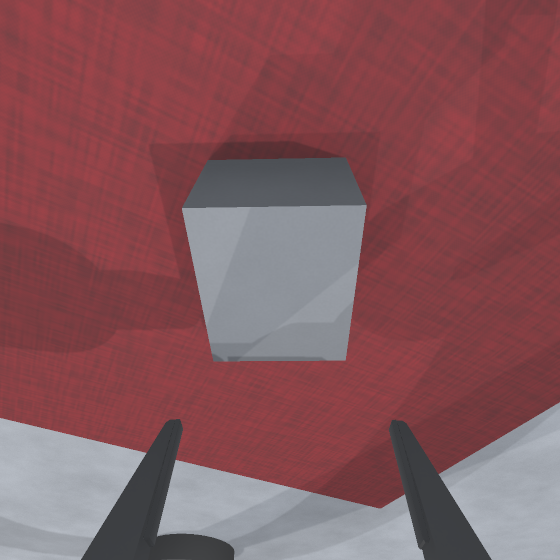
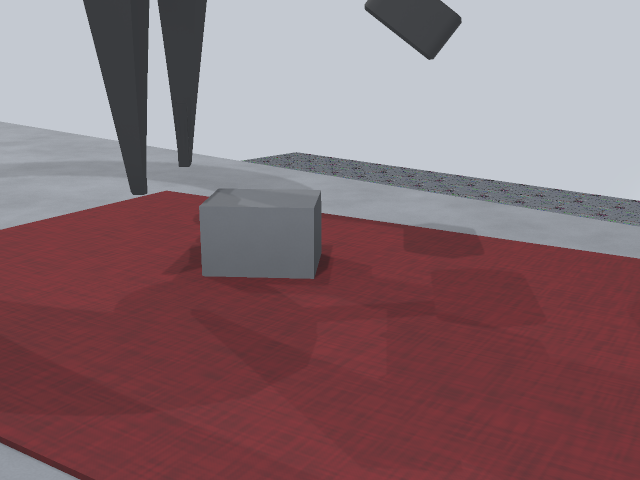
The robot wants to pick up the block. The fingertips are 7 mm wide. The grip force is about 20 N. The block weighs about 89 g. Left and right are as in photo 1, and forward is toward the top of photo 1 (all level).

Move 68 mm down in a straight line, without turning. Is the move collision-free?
No
